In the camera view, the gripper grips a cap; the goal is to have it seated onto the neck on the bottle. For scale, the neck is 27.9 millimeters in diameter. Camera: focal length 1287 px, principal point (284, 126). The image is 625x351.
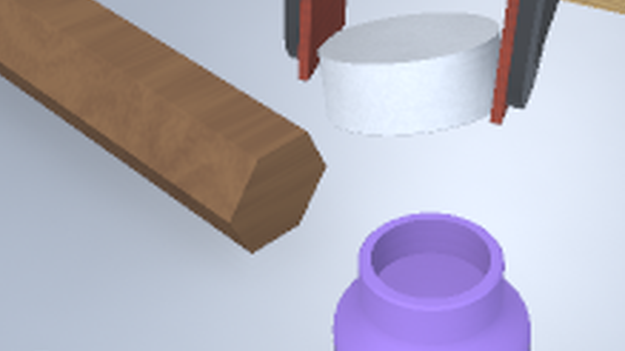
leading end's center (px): (416, 105)
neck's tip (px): (430, 257)
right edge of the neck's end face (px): (501, 257)
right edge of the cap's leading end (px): (506, 95)
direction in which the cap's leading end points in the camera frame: [0.14, 0.94, 0.31]
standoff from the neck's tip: 33.4 mm
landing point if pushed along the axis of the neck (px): (418, 247)
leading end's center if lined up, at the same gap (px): (429, 114)
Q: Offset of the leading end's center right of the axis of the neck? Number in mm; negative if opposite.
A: -2.4
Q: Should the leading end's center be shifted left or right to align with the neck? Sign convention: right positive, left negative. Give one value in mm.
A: 2.4
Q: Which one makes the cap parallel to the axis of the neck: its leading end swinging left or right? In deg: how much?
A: 6° left
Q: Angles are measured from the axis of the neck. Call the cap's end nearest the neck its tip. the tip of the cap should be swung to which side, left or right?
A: left
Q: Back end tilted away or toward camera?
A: away
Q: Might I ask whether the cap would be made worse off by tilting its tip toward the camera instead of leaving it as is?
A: Yes
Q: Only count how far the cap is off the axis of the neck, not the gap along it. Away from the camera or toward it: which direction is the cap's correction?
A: Toward the camera.
